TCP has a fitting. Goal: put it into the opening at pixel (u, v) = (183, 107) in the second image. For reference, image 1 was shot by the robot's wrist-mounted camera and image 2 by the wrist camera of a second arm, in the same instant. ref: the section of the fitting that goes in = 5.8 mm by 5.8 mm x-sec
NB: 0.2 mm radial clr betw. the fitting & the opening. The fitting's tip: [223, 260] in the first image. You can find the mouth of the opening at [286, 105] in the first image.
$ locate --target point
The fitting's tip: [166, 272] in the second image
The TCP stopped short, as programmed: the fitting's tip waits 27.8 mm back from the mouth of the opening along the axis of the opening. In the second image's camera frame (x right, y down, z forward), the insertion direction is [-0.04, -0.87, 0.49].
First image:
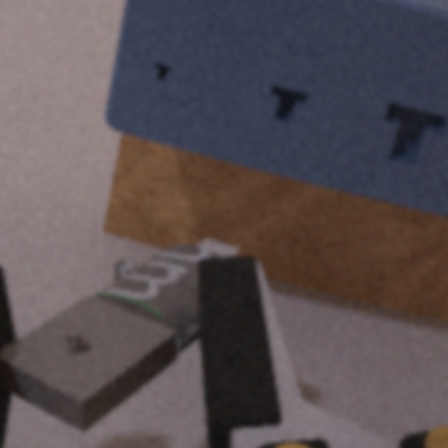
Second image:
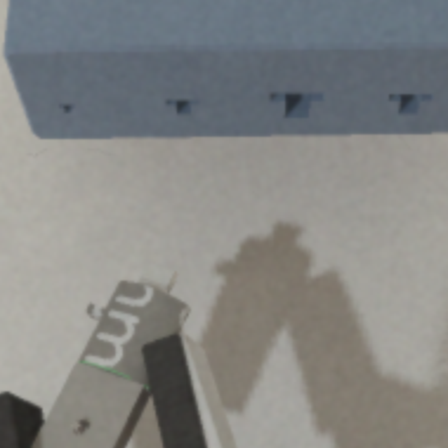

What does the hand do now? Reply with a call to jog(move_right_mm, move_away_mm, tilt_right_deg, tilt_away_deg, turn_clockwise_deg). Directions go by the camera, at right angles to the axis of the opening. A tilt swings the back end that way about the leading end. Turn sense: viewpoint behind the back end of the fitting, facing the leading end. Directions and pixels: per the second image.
jog(2.3, -13.6, 24, -1, 13)

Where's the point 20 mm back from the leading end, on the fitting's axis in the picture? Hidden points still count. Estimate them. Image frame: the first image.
[140, 321]

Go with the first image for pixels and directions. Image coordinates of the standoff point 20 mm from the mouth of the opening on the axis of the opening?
[273, 165]

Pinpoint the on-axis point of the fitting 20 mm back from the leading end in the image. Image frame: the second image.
[118, 369]

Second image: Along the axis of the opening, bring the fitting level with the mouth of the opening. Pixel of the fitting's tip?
[170, 138]

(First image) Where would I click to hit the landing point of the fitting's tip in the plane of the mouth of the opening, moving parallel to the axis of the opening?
[249, 167]
